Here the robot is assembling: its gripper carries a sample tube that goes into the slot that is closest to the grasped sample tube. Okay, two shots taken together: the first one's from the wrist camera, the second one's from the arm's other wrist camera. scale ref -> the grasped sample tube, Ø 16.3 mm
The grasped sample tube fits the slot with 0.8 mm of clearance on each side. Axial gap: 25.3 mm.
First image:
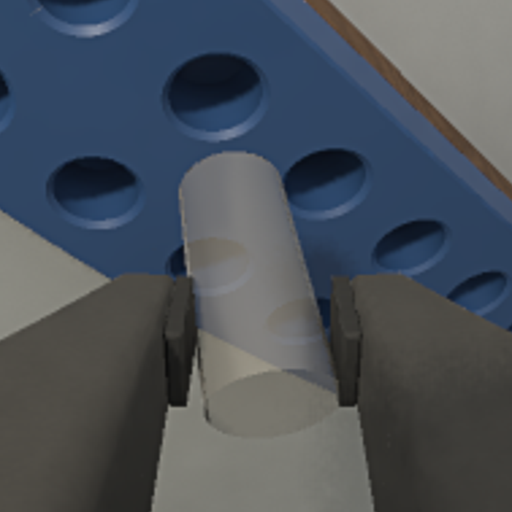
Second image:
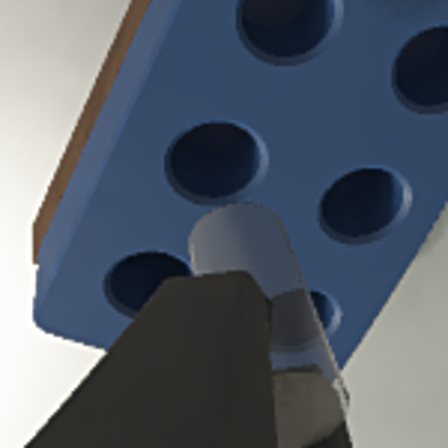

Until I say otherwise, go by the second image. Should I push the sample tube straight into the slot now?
Yes. It's lined up and straight, so push it straight in.
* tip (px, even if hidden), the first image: (230, 187)
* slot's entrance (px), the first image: (216, 98)
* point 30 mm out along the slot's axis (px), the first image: (236, 206)
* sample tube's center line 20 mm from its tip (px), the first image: (247, 278)
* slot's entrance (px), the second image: (216, 164)
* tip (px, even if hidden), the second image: (237, 238)
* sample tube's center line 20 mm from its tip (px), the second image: (257, 312)
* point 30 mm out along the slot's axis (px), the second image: (240, 252)
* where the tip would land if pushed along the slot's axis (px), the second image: (218, 165)
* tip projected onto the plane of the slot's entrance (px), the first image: (213, 99)
